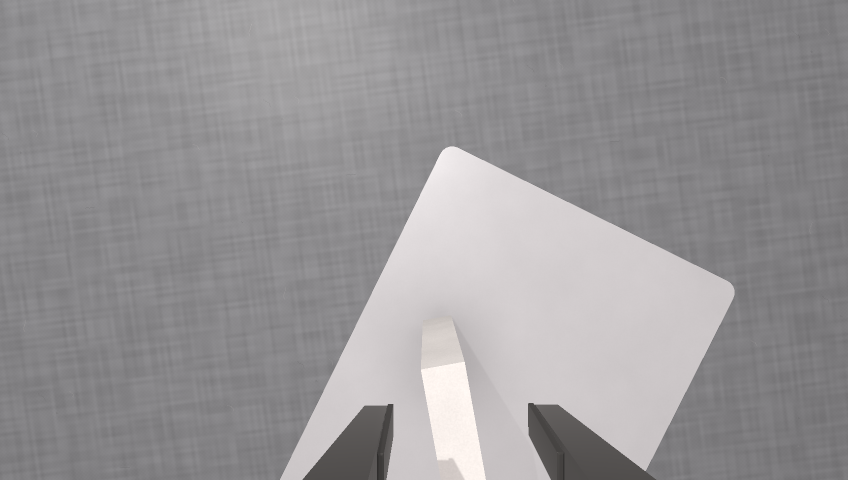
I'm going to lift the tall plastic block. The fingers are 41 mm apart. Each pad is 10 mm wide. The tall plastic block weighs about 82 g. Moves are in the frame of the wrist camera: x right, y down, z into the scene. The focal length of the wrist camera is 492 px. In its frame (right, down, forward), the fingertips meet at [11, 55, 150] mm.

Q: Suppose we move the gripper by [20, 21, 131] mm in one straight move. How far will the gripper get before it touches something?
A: About 67 mm
